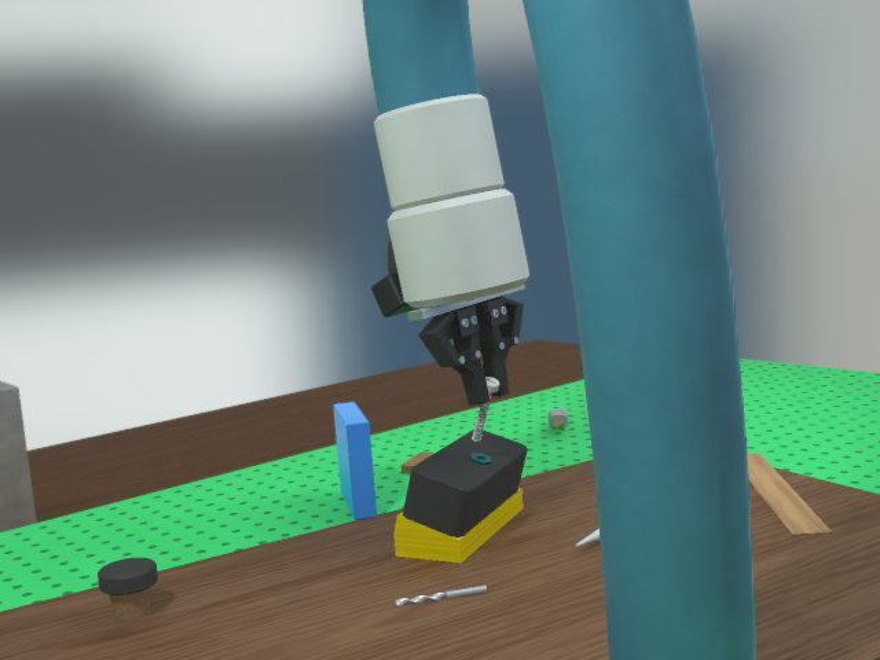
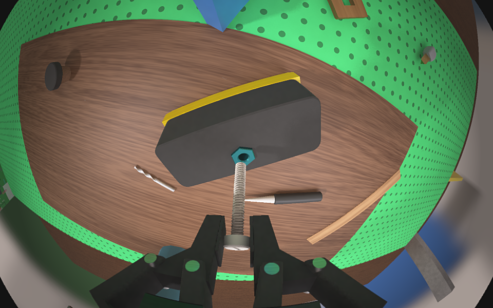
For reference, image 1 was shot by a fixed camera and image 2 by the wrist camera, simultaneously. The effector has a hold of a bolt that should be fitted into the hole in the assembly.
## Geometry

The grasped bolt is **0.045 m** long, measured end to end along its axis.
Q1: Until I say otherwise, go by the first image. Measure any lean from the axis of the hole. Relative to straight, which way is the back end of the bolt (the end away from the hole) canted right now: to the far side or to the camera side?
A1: Camera side
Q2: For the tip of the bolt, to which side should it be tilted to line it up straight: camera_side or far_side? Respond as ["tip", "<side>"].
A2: ["tip", "camera_side"]
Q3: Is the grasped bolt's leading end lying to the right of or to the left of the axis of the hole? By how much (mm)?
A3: Left, 6 mm
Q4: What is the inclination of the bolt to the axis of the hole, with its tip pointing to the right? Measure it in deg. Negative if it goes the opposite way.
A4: -1.3
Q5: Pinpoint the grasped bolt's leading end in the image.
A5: (476, 439)
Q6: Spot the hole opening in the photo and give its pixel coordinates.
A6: (481, 457)
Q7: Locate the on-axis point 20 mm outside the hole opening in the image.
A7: (487, 428)
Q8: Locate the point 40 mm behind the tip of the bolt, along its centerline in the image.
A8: (489, 387)
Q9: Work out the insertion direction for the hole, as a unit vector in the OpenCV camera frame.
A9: [-0.20, 0.94, 0.27]
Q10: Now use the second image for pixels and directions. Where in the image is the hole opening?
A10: (243, 157)
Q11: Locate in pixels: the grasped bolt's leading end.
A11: (240, 165)
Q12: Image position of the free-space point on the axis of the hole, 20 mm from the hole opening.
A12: (248, 182)
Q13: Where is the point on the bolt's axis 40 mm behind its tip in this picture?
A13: (236, 238)
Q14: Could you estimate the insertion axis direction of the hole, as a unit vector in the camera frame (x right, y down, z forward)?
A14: [-0.14, -0.66, 0.74]
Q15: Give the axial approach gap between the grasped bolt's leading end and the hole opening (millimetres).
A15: 11 mm
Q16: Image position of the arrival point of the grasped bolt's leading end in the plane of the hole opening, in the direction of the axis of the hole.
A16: (238, 152)
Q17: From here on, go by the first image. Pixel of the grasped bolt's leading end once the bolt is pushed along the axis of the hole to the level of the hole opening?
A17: (472, 454)
